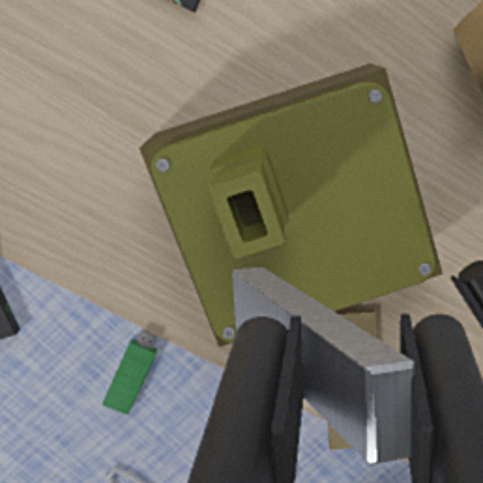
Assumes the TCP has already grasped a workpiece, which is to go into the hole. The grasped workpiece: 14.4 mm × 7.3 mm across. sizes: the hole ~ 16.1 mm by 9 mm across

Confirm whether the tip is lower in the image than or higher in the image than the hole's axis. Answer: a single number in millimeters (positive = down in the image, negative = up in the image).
0.4
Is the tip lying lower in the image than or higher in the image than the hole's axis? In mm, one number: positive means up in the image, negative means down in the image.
-0.4
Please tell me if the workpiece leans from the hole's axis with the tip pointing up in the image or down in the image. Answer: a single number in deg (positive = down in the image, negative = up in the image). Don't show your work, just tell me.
5
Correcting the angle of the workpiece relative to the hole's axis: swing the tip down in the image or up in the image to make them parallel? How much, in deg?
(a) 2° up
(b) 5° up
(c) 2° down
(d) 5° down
b
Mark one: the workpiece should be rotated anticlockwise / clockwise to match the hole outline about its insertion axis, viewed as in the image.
anticlockwise
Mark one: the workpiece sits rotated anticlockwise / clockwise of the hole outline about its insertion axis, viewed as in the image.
clockwise
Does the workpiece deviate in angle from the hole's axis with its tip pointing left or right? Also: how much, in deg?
left, 15°
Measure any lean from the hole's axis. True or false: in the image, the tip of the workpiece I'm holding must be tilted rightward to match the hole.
True
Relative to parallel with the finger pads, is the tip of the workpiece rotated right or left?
left
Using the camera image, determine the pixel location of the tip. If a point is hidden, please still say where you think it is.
(249, 299)
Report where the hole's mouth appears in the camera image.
(247, 216)
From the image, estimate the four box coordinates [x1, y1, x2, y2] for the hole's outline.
[225, 188, 269, 243]
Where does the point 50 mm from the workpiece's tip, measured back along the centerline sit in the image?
(319, 355)
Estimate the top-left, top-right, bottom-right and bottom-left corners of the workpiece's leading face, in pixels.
(234, 271), (260, 269), (264, 325), (238, 329)
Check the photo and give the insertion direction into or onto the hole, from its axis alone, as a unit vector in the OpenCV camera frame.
[-0.12, -0.35, 0.93]
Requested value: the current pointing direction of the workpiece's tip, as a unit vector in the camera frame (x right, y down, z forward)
[-0.38, -0.25, 0.89]
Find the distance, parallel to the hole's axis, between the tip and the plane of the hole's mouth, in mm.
Unclear from nearly end-on: probably 85 to 114 mm. A side view would settle it.
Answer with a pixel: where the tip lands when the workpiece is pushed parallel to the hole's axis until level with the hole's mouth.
(254, 217)
